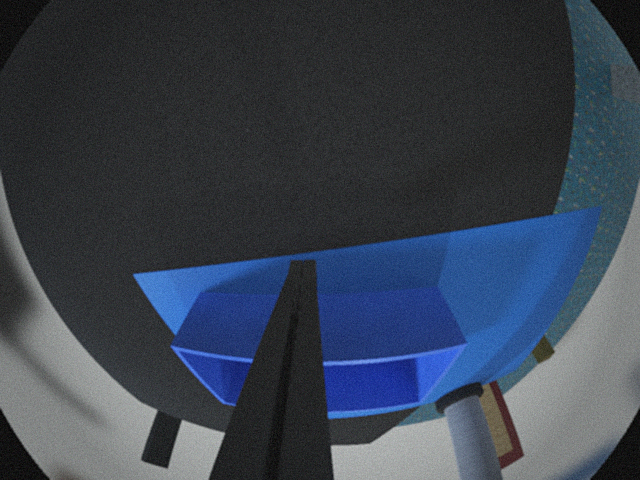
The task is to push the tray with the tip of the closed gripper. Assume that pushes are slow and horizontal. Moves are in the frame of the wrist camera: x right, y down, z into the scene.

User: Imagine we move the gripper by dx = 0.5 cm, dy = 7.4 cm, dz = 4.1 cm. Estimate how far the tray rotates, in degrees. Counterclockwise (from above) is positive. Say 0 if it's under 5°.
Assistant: 0

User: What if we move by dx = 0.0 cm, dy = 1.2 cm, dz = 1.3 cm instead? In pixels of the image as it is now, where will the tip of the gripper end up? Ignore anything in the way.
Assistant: (306, 292)

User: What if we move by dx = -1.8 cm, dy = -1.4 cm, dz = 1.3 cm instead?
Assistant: (271, 241)
